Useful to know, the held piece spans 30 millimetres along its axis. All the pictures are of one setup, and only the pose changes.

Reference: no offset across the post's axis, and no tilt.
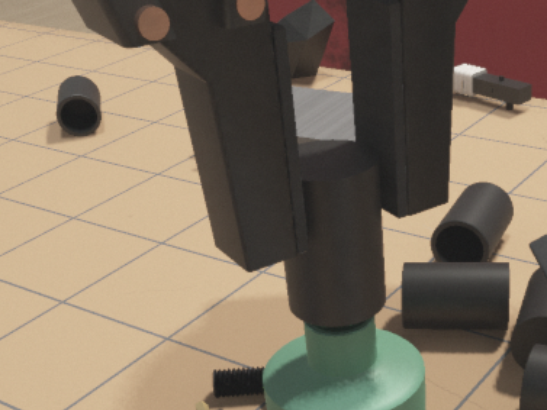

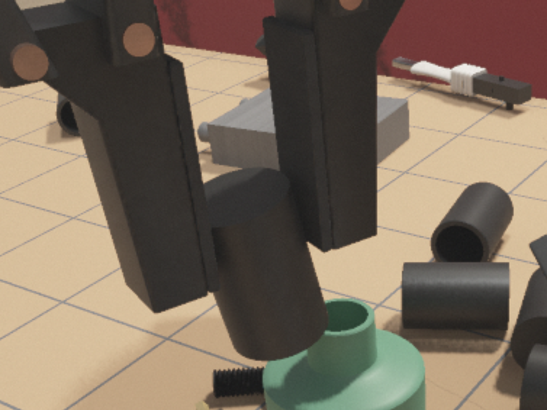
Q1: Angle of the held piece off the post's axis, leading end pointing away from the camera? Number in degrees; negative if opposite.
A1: +5
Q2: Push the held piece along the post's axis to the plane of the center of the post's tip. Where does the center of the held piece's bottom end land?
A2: (281, 336)
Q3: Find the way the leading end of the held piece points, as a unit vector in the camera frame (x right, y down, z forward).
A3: [0.20, 0.76, 0.62]
